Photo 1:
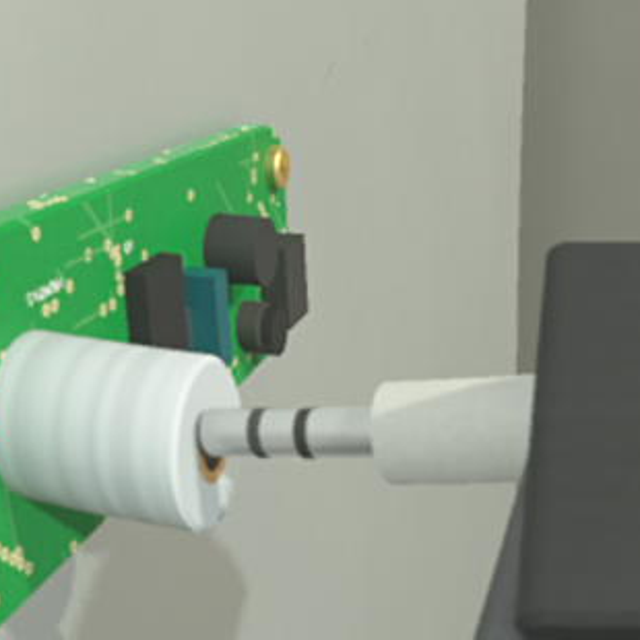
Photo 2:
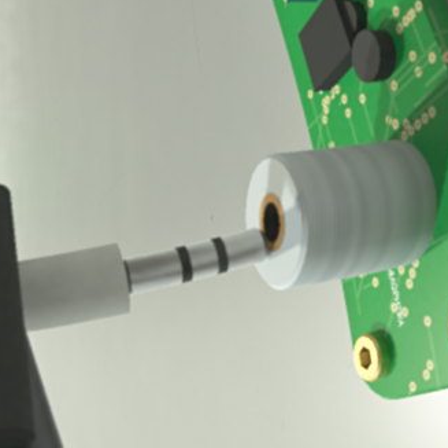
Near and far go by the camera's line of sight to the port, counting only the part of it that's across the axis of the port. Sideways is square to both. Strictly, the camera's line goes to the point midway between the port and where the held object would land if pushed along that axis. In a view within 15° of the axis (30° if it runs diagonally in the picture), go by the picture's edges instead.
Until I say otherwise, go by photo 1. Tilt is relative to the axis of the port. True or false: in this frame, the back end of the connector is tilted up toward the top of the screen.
True

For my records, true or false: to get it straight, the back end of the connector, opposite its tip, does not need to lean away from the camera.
False

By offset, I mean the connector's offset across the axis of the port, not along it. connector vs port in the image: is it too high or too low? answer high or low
high

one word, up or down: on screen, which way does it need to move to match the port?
down

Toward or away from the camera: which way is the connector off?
Toward the camera

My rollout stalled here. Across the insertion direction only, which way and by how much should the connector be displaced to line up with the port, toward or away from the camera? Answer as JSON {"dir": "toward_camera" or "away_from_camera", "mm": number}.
{"dir": "away_from_camera", "mm": 2.2}
